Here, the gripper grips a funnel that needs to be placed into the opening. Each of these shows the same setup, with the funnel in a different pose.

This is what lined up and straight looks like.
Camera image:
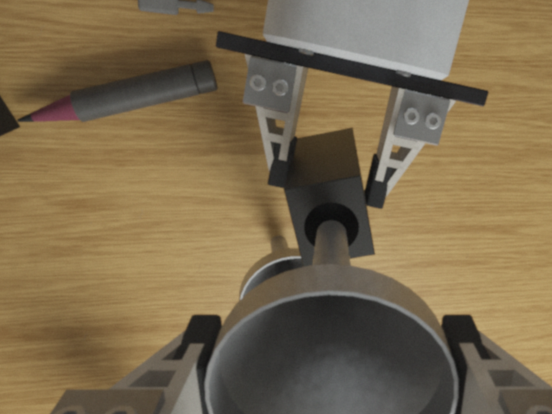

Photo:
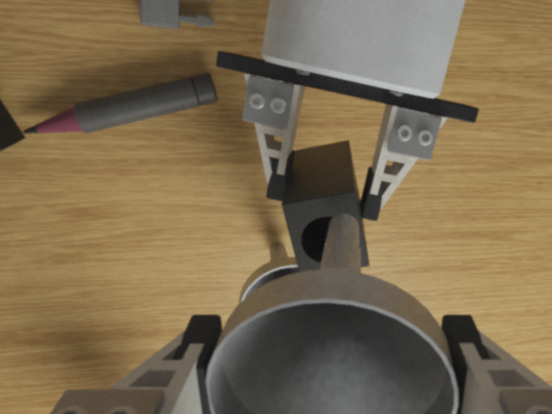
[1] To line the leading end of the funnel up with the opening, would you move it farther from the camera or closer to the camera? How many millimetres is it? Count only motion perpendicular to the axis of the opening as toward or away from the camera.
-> Farther, 10.0 mm
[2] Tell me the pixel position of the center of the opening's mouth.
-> [327, 240]
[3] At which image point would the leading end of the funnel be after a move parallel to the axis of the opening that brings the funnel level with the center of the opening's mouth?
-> [343, 215]
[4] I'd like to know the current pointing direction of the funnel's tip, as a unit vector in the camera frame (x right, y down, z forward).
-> [0.06, -0.44, 0.90]

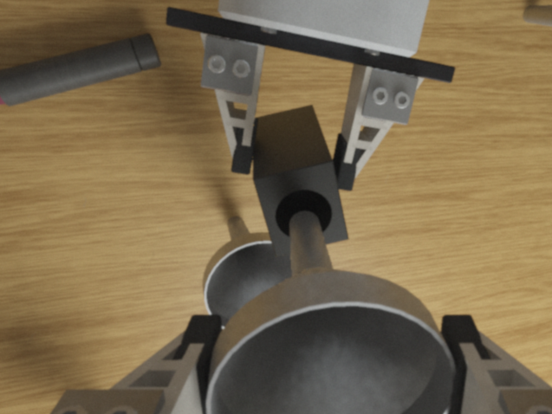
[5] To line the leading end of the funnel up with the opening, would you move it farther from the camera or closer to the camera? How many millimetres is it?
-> Closer, 2.2 mm
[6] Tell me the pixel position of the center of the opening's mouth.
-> [303, 215]
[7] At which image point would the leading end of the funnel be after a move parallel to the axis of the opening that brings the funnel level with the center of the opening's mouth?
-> [303, 221]
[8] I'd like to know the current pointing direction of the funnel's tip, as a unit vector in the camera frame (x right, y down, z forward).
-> [-0.13, -0.46, 0.88]

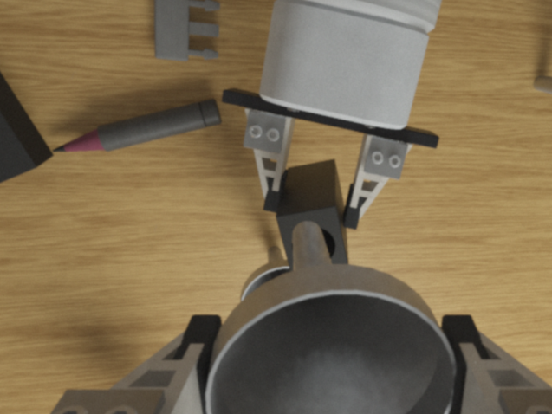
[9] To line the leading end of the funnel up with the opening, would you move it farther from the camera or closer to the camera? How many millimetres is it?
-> Farther, 27.0 mm
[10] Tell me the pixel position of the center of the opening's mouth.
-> [313, 246]
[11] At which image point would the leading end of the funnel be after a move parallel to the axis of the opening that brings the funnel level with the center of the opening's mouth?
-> [311, 190]
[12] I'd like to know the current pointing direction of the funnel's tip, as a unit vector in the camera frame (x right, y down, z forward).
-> [-0.12, -0.39, 0.91]

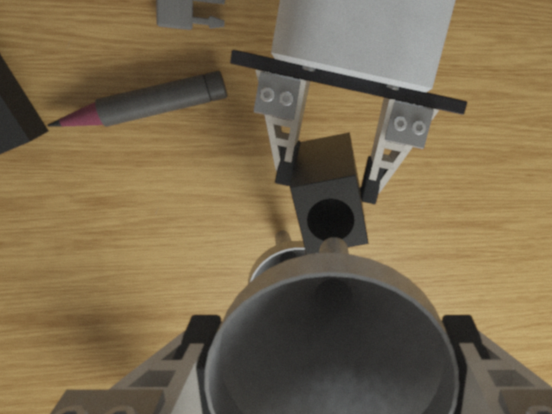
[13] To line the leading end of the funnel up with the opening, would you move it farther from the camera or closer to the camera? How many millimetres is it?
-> Farther, 1.9 mm
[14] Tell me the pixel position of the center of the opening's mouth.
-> [330, 220]
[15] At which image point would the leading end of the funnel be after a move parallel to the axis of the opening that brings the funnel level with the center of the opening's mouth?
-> [333, 216]
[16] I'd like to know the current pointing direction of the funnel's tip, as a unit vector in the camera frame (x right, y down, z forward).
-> [0.01, -0.29, 0.96]

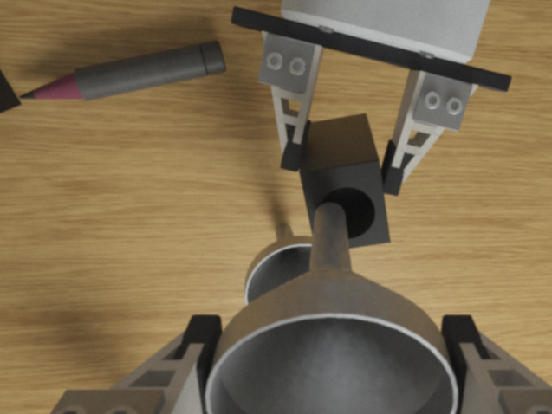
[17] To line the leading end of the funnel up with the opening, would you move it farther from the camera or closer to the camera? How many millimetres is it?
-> Farther, 0.7 mm
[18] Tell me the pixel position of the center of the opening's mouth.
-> [346, 213]
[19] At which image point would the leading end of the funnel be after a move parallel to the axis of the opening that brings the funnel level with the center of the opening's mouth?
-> [330, 212]
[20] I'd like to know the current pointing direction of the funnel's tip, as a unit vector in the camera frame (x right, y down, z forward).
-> [-0.01, -0.51, 0.86]

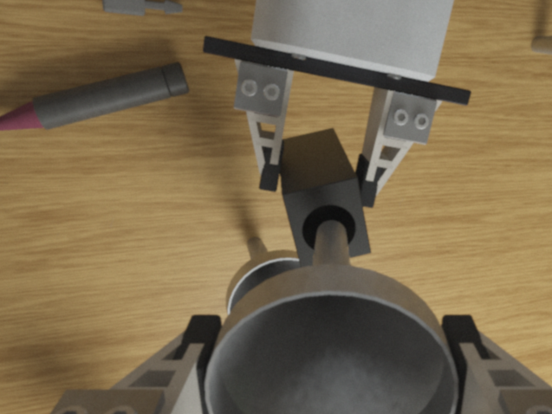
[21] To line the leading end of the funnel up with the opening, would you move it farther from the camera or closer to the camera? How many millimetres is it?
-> Farther, 1.8 mm
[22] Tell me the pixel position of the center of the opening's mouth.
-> [329, 229]
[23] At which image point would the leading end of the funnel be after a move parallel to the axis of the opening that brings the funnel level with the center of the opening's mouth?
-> [329, 225]
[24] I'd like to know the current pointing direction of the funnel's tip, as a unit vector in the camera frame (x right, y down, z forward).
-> [0.00, -0.40, 0.92]

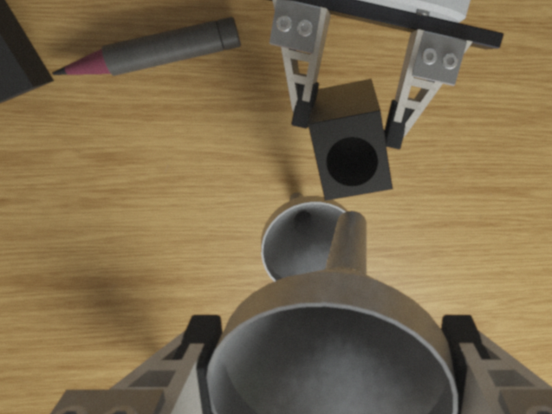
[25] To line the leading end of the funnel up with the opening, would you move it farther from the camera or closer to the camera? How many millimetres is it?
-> Closer, 13.9 mm
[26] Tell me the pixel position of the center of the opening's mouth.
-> [352, 162]
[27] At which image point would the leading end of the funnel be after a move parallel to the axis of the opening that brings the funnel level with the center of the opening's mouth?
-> [351, 196]
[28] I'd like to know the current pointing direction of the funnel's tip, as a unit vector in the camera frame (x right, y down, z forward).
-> [0.10, -0.46, 0.88]
